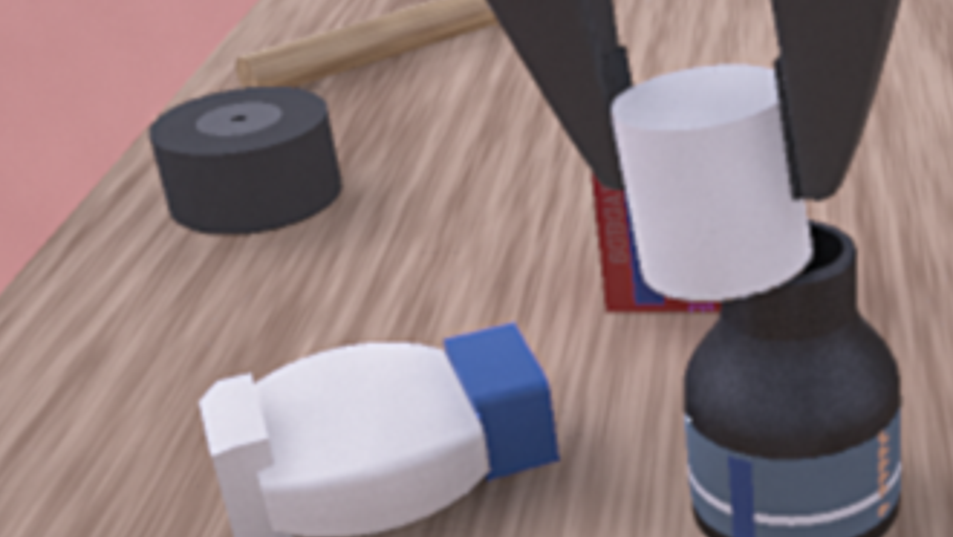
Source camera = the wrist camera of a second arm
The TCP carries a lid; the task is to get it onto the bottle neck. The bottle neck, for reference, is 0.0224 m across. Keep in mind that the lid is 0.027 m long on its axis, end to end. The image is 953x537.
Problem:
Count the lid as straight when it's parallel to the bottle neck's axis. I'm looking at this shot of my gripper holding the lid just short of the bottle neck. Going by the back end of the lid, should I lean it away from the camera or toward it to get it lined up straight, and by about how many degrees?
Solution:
Toward the camera, 3°
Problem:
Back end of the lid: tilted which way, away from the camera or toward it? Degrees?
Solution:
Away from the camera, 3°
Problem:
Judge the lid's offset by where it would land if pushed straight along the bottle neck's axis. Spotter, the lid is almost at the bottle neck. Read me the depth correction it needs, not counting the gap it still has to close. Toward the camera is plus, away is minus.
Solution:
-7 mm
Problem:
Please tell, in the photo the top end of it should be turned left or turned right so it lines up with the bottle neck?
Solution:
right
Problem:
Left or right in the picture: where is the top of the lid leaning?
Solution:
Left
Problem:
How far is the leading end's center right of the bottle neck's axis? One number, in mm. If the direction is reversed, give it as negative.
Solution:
-9
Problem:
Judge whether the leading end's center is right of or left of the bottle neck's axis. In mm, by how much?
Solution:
Left, 9 mm
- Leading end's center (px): (727,261)
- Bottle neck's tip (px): (786,248)
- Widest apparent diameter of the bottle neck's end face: 135 px
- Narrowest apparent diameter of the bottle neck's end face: 63 px
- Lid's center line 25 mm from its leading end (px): (702,109)
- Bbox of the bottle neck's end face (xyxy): [719, 218, 854, 281]
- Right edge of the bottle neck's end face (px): (854,245)
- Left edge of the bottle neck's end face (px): (719,251)
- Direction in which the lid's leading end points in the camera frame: [0.13, 0.87, 0.48]
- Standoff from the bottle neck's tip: 2 mm
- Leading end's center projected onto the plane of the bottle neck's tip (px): (727,270)
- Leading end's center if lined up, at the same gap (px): (786,239)
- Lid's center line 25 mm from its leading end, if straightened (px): (718,110)
